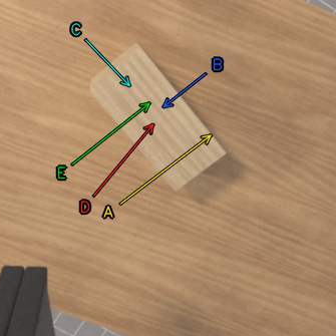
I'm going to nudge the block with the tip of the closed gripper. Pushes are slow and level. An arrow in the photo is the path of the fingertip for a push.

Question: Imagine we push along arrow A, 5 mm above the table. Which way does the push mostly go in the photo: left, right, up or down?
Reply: right

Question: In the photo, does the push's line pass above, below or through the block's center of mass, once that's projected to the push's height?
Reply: Below it

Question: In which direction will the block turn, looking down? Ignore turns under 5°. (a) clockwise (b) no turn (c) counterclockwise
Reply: c
